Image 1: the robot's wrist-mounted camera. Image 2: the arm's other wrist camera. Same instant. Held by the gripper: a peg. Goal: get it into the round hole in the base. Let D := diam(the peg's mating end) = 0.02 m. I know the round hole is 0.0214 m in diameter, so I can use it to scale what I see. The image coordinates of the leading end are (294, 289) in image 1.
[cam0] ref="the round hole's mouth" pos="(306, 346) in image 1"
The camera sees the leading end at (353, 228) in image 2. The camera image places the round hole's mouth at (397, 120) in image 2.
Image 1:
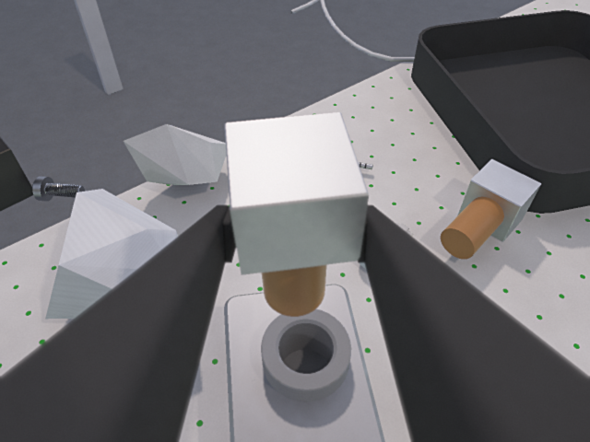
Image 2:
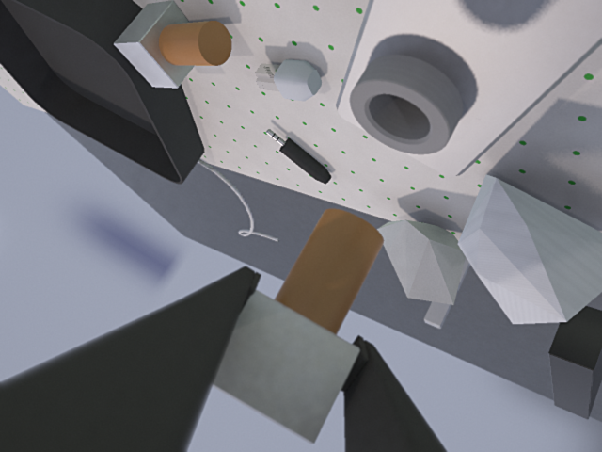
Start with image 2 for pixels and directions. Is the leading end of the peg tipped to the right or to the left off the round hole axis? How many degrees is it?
left, 1°
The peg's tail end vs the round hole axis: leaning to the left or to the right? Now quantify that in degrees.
right, 1°
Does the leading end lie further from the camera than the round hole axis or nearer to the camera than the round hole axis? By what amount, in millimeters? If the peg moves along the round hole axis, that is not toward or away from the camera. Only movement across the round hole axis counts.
further, 0.6 mm
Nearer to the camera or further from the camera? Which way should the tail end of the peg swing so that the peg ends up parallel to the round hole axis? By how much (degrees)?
further, 1°
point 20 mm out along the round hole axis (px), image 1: (307, 319)
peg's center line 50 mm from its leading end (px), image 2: (269, 383)
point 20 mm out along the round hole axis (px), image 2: (369, 169)
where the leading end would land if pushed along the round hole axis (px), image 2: (409, 128)
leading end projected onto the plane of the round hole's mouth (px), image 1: (294, 346)
